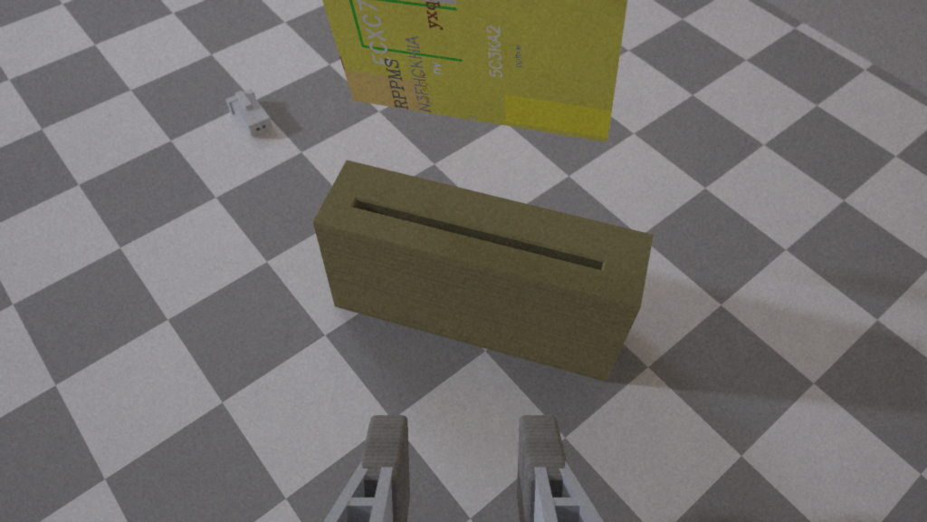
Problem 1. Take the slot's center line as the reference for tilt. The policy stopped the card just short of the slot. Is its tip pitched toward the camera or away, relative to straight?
Its tip is pitched away from the camera.
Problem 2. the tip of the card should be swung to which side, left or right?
left
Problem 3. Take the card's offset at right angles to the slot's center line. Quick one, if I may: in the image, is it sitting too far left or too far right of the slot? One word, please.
left
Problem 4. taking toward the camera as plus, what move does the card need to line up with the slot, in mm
+15.3 mm
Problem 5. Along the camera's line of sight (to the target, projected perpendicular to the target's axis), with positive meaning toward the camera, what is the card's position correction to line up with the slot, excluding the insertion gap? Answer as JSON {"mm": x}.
{"mm": 15.3}
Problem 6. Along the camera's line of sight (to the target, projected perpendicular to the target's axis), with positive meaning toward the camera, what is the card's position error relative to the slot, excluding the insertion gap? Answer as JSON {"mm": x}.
{"mm": -15.3}
